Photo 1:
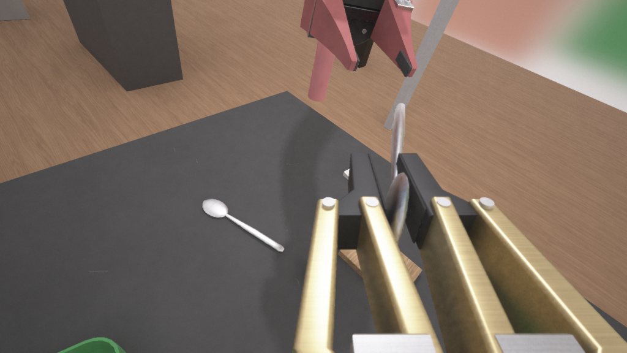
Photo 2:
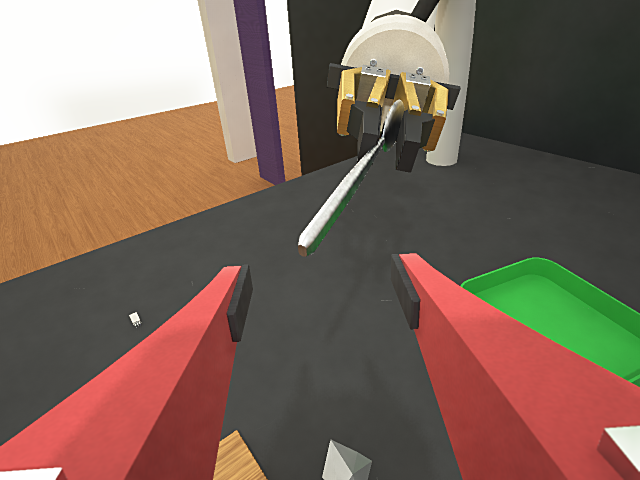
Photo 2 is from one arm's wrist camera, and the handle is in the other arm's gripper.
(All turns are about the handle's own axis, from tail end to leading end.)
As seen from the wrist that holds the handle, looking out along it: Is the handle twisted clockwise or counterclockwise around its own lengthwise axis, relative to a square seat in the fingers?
Clockwise
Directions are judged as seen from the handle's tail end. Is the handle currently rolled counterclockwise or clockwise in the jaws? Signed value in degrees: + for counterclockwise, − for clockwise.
-11
